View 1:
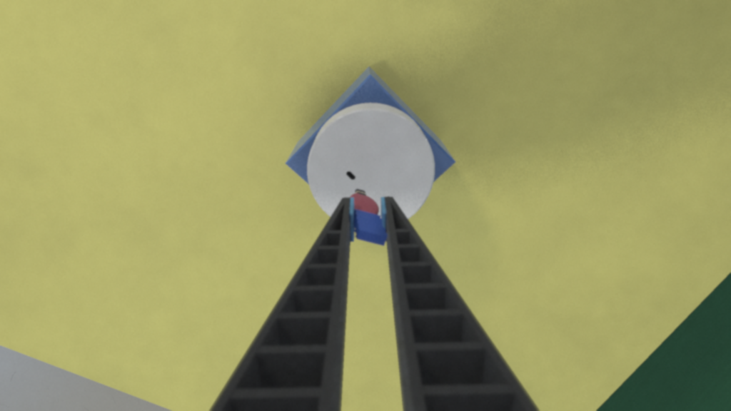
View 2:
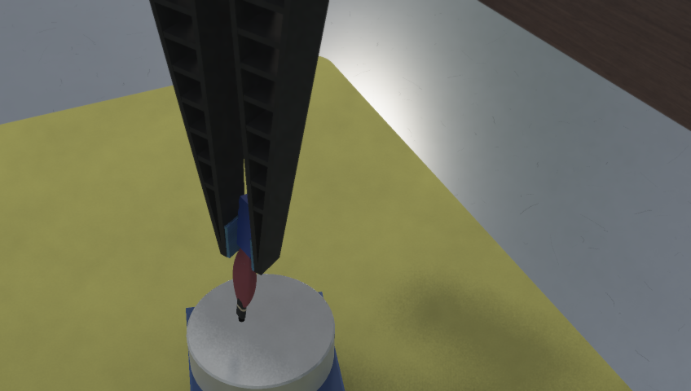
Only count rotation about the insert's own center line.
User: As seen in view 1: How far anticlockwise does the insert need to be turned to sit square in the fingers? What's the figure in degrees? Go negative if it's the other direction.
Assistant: 18
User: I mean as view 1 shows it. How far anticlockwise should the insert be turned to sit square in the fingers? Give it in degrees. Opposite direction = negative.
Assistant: 18
